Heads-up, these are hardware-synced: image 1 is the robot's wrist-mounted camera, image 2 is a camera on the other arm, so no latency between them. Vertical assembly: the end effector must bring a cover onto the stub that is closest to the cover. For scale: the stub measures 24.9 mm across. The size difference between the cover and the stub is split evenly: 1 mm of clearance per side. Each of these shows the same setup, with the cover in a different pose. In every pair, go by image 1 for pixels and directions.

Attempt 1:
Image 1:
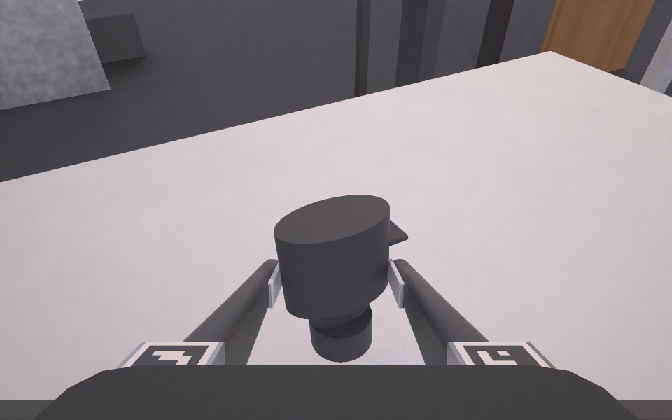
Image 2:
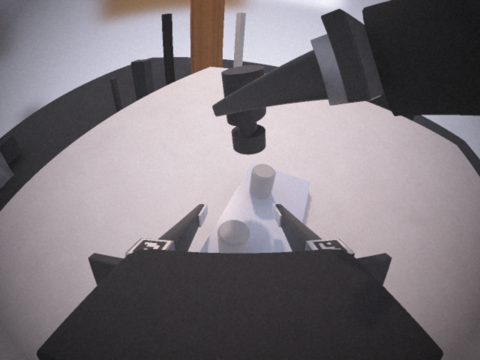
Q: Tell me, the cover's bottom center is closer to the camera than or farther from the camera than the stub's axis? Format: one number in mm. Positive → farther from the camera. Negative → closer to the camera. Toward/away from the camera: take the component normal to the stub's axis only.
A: +10
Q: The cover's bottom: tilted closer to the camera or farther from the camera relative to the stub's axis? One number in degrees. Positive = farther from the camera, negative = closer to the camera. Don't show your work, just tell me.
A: -9
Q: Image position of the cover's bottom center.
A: (341, 337)
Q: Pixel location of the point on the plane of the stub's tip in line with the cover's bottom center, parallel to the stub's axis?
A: (341, 367)
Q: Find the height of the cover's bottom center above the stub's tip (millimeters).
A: 29

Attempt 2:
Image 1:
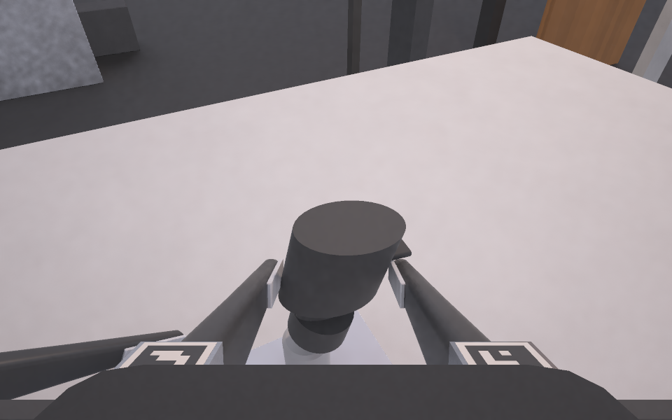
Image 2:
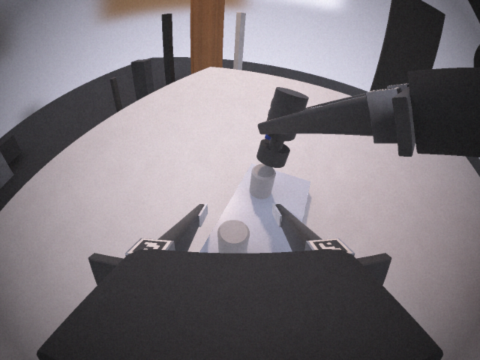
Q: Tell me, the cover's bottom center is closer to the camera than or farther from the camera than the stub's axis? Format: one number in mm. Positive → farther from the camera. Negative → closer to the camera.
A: -2
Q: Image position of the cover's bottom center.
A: (317, 326)
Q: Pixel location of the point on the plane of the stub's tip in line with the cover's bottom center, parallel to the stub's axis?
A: (317, 339)
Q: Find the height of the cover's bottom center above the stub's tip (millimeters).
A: 11
